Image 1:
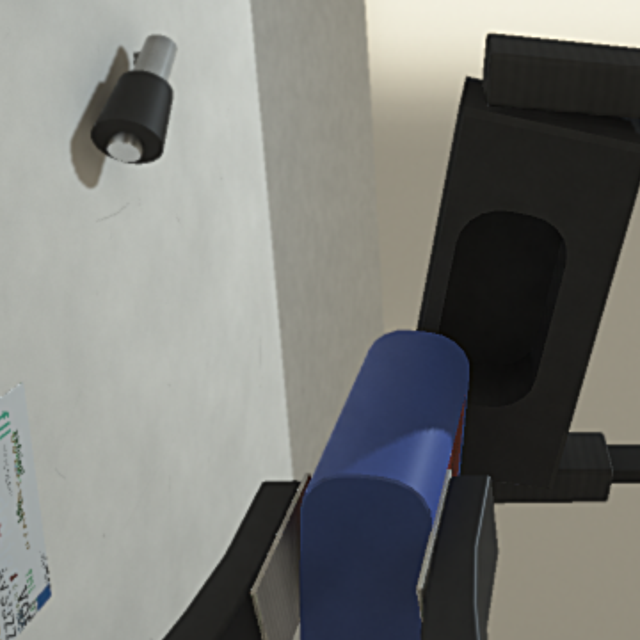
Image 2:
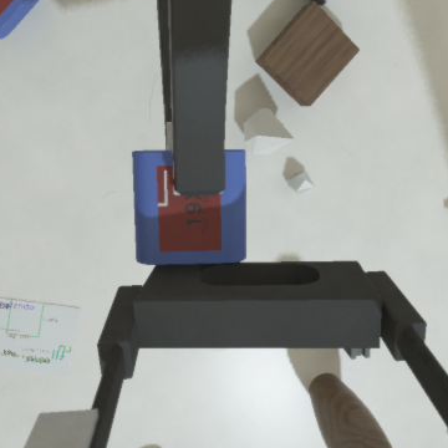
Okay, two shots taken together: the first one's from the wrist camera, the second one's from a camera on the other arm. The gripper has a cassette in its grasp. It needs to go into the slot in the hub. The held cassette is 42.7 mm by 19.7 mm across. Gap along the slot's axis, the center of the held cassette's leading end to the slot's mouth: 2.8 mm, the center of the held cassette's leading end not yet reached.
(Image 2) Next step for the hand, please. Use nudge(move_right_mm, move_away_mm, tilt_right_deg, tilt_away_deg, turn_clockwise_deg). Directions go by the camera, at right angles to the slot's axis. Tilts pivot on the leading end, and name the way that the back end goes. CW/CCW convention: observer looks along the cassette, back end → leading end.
nudge(25.2, -13.5, -1, -4, 6)
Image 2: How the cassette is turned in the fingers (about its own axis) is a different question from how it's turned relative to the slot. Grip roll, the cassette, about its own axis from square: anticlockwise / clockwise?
clockwise
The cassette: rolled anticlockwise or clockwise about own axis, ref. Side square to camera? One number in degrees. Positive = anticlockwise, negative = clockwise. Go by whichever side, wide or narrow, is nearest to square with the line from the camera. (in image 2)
-3
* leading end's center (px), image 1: (414, 422)
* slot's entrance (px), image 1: (497, 314)
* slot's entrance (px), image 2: (259, 274)
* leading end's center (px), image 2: (191, 257)
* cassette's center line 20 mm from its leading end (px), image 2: (190, 207)
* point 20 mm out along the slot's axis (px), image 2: (258, 221)
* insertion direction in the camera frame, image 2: [0.03, 0.98, 0.20]
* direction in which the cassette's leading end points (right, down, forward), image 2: [0.01, 0.99, 0.13]
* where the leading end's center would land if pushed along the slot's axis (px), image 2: (192, 264)
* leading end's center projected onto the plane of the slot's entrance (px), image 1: (416, 414)
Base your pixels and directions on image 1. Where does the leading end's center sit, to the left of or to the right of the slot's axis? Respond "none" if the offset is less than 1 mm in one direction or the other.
left
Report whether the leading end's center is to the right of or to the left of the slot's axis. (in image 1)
left
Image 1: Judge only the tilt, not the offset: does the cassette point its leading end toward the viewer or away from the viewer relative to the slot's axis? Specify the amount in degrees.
away, 1 degree
